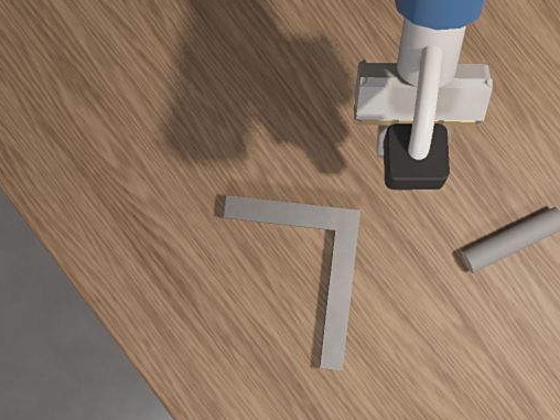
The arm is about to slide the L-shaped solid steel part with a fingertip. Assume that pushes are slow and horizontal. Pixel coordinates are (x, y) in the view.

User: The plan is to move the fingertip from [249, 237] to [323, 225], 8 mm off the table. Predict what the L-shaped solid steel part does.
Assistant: It slides, and turns clockwise by about 15° (seen from above).
